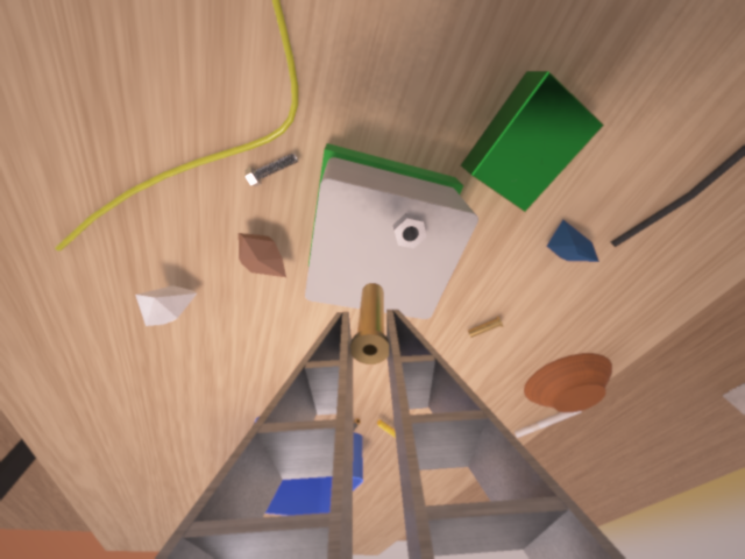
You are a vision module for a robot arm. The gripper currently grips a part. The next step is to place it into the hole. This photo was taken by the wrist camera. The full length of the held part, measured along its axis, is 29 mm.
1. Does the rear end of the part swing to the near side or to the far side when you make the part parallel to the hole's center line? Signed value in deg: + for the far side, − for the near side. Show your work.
Leading end at (372, 292)
20 mm back along its center line: (371, 327)
If it were straight, that would be at (376, 333)
The difference has a component of 6.1 px to the near side
At about 2.49 px/mm, that's 6.1 / 2.49 = 2.4 mm
Its rear end leans asin(2.4 / 20) = 7° that way, so its leading end points to the far side
Final answer: 7

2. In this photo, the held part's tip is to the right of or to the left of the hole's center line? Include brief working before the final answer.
Leading end at (372, 292), hole at (410, 234)
Gap along the axis ≈ 43.0 mm
Pushed straight in, it lands at (368, 237)
Its miss has a component of 42.0 px left
Scale that way ≈ 2.14 px/mm
Offset = 42.0 / 2.14 = 19.6 mm
Final answer: left

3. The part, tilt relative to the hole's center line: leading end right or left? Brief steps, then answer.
Leading end at (372, 292)
20 mm back along its center line: (371, 327)
If it were straight, that would be at (376, 333)
The difference has a component of 3.2 px left
At about 3.41 px/mm, that's 3.2 / 3.41 = 0.9 mm
Its rear end leans asin(0.9 / 20) = 3° that way, so its leading end points right
Final answer: right
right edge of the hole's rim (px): (418, 232)
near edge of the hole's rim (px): (409, 226)
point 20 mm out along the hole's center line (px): (417, 255)
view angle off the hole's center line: 27 degrees
